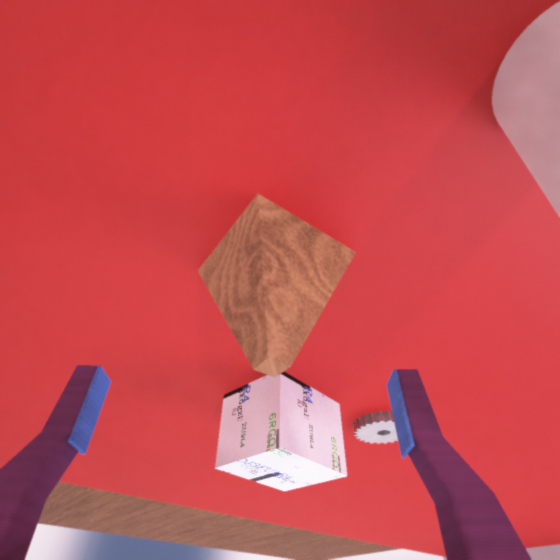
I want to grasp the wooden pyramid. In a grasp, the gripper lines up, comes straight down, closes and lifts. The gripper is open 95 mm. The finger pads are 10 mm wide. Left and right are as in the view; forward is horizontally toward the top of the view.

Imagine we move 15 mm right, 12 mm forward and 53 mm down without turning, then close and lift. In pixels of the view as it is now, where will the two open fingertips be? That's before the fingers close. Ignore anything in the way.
(176, 243) and (407, 246)

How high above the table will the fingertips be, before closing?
15 mm

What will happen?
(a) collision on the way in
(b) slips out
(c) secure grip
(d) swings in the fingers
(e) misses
b

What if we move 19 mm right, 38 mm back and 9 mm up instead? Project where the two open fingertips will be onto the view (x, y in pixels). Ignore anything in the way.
(179, 442) and (421, 445)

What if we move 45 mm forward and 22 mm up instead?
(0, 357) and (455, 362)

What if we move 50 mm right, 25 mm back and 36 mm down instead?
(262, 331) and (474, 333)

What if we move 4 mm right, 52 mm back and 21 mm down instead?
(165, 390) and (364, 392)

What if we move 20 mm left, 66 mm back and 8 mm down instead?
(116, 428) and (314, 431)

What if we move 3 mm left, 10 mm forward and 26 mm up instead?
(50, 441) and (405, 445)

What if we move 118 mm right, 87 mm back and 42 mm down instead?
(382, 385) and (545, 387)
